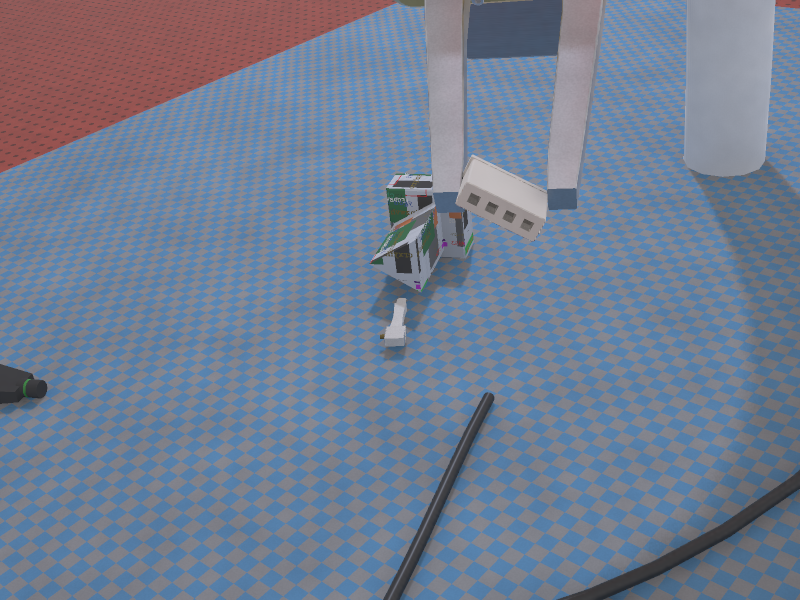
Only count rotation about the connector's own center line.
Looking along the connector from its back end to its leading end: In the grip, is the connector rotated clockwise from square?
no

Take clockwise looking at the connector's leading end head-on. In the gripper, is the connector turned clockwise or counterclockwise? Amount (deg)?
clockwise, 30°

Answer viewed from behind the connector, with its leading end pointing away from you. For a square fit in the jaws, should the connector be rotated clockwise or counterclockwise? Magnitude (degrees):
clockwise, 30°
